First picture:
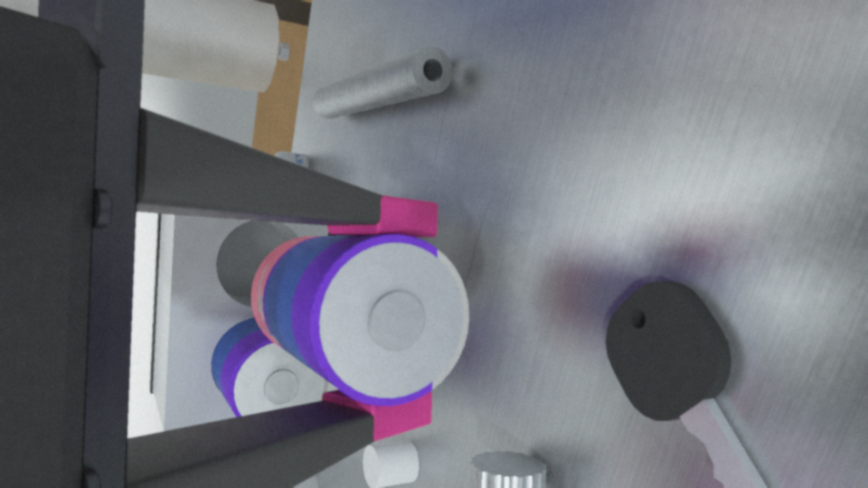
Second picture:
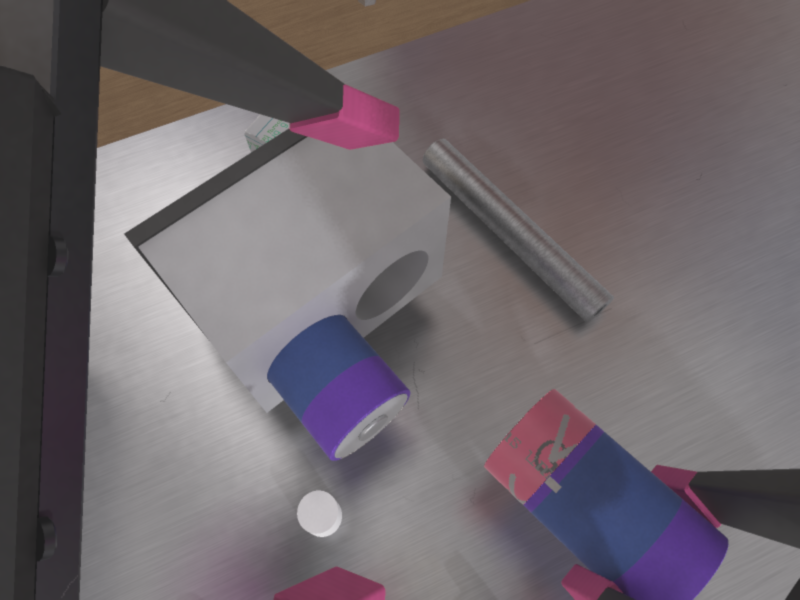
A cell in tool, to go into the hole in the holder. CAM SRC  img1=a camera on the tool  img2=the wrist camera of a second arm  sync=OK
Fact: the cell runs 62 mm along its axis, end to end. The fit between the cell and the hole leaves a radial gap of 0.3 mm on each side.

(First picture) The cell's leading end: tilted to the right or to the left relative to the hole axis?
Right

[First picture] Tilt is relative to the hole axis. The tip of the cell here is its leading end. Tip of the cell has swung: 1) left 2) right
2

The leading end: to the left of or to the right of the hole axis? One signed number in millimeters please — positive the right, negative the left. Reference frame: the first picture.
-1.6

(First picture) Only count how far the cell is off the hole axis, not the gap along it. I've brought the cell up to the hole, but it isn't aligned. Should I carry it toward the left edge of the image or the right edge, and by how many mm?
The right edge, 1.6 mm

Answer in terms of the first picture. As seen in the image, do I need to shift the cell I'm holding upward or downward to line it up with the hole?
upward

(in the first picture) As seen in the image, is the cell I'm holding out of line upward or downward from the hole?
downward

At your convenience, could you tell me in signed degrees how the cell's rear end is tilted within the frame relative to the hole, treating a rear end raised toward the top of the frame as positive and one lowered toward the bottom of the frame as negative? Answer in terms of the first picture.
+4°

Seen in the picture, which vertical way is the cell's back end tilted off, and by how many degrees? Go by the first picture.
Up, 4°
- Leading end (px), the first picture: x=311, y=294
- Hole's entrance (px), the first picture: x=263, y=263
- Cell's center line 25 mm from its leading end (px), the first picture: x=338, y=302
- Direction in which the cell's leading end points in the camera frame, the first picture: [-0.45, -0.01, 0.90]
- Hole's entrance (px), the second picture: x=392, y=286
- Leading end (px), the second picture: x=518, y=427
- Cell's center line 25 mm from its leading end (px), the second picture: x=583, y=486
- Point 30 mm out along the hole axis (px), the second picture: x=450, y=347
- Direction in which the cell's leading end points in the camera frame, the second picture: [-0.69, -0.62, 0.36]
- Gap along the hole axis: 64.0 mm
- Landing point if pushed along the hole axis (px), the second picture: x=388, y=287
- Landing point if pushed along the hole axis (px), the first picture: x=258, y=269

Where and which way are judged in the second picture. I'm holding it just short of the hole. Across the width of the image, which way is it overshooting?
To the left.

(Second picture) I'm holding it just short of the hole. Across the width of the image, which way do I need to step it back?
To the right.
